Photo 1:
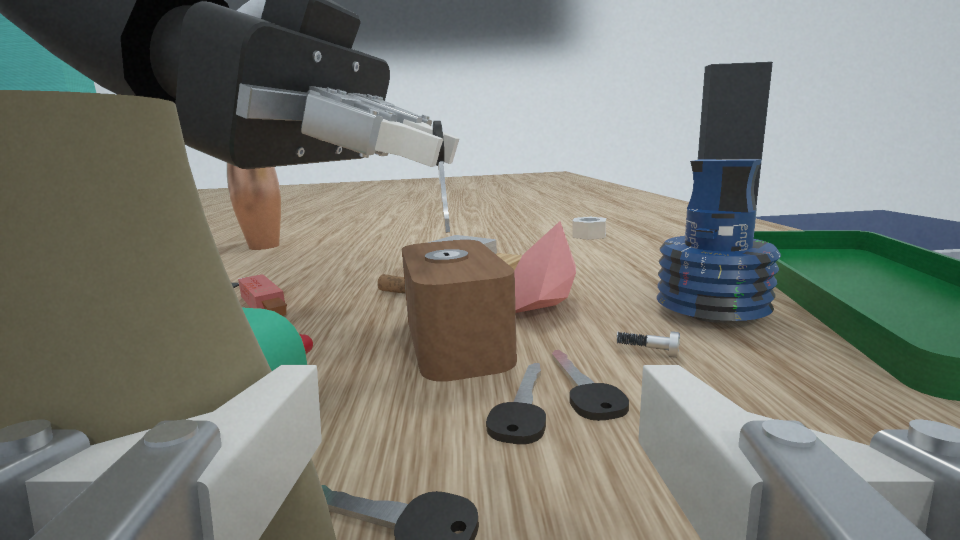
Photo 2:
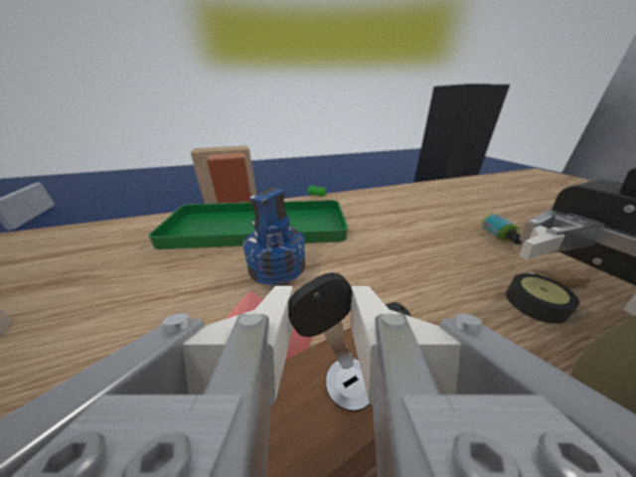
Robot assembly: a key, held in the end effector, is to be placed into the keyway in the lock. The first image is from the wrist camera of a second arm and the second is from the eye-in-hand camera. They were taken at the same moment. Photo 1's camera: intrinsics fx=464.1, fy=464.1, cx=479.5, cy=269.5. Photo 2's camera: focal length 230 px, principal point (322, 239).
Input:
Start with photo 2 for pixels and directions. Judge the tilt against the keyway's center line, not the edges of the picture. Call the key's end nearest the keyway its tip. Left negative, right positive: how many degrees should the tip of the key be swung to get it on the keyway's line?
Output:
-13°

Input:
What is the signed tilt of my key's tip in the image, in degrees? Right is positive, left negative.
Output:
13°

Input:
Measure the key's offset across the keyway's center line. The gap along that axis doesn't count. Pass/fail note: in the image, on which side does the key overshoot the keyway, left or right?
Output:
Left

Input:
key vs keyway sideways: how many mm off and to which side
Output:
1.0 mm, left

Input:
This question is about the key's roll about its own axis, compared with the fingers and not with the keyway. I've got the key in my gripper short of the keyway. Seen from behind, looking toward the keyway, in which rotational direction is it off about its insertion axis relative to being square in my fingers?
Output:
Counter-clockwise

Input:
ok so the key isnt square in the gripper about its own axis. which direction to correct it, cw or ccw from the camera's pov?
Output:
cw

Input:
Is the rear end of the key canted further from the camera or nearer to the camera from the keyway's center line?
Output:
Nearer

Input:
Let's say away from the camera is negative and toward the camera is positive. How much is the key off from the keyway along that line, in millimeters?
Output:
-0.9 mm

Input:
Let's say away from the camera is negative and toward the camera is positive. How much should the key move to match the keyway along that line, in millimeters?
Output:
+0.9 mm

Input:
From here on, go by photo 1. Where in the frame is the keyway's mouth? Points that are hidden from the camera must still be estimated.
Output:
(446, 254)

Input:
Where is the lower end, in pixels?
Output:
(447, 232)

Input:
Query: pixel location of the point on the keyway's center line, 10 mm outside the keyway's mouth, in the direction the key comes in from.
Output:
(445, 234)

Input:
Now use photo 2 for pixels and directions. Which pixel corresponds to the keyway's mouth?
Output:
(350, 381)

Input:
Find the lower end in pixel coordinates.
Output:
(350, 365)

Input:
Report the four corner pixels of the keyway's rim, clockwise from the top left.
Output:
(342, 383), (355, 374), (359, 379), (345, 388)

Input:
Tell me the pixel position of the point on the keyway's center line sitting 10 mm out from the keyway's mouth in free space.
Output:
(352, 368)

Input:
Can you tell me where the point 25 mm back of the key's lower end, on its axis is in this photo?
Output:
(336, 336)

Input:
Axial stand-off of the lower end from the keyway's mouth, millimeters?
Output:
10.7 mm

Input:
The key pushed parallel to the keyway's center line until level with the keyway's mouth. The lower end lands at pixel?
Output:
(348, 379)

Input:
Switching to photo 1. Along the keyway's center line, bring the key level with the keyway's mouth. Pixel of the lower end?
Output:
(449, 253)
